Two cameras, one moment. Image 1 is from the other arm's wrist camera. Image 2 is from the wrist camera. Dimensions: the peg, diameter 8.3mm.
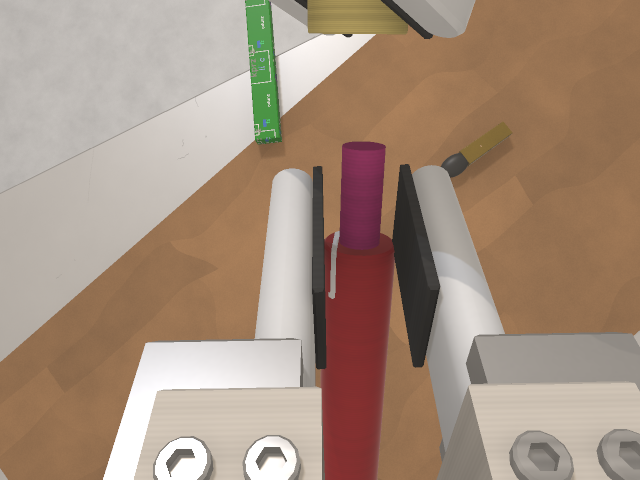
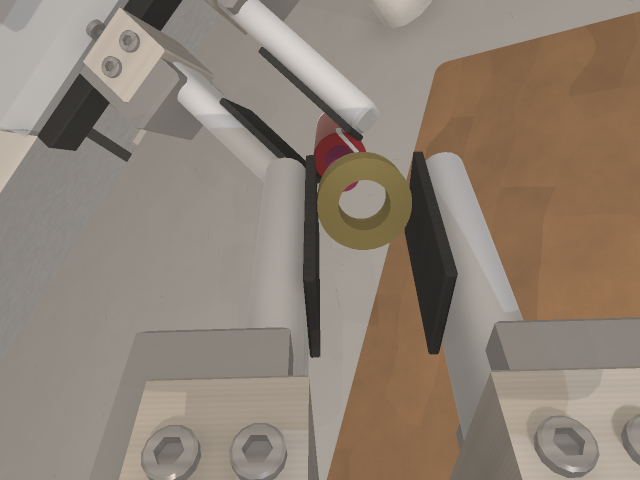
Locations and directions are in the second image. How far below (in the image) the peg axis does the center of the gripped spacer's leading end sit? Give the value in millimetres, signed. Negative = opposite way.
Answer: 0.1
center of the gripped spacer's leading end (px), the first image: (357, 33)
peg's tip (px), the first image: (363, 145)
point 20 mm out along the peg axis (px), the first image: (369, 32)
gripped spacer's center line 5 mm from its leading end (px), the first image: (358, 3)
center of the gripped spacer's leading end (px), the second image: (361, 195)
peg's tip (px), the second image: (342, 174)
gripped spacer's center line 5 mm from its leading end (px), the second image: (363, 202)
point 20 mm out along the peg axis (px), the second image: (346, 195)
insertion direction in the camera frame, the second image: [0.01, -0.34, 0.94]
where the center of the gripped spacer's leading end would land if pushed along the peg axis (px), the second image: (355, 175)
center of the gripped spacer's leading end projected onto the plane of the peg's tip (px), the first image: (353, 143)
